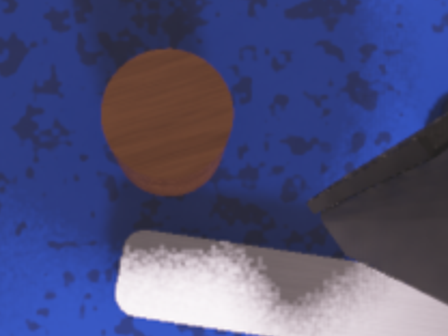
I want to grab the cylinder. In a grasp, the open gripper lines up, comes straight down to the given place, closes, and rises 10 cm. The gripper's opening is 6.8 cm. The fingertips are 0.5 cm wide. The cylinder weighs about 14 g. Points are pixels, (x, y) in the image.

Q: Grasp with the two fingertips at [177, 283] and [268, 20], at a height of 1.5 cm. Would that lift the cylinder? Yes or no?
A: No
